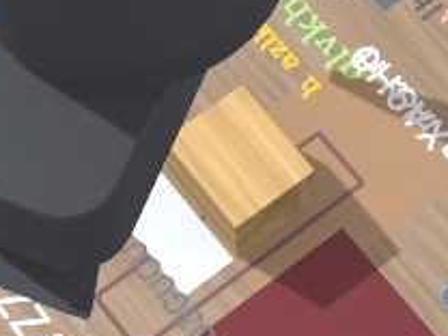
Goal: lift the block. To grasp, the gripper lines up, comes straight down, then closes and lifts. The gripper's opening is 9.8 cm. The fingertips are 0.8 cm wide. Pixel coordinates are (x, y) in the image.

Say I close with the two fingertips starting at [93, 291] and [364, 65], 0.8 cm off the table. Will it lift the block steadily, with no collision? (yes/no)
yes
